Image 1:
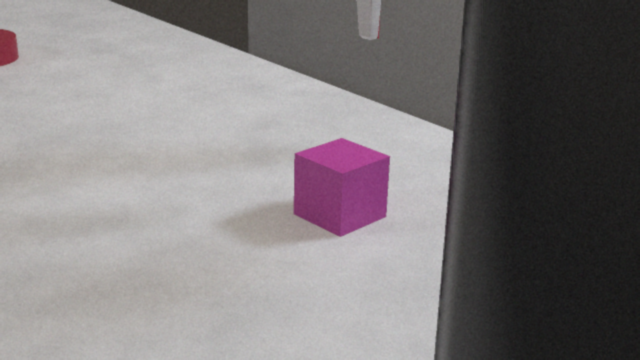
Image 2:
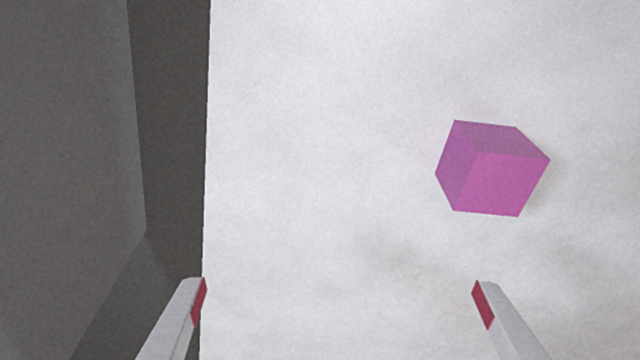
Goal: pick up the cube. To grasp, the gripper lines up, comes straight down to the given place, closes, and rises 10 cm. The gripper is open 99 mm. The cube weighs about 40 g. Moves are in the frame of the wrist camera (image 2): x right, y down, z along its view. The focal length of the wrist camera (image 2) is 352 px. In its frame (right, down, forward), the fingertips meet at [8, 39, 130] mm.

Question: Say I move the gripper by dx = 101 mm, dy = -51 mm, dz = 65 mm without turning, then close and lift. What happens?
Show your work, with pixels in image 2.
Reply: Open fingertips: [426, 156] and [603, 159]
Their height above the table: 8 mm
Way in: clear.
The fingers overlap it by 27 mm from their tips.
Width at the pads: 35 mm
Once gripped, the pads press on it head-on.
Weight: about 40 g
Center of mass: [485, 167], 1 mm horizontally from the middle of where it's gripped
The pads can hold that.
Answer: It's held firmly, and lifts cleanly.
